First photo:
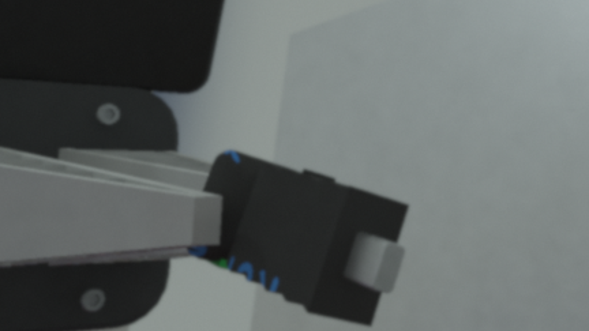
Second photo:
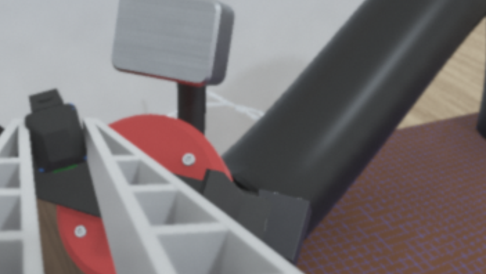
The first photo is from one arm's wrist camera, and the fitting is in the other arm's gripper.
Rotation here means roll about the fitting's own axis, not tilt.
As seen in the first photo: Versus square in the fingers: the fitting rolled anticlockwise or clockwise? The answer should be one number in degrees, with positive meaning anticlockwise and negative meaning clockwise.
-15
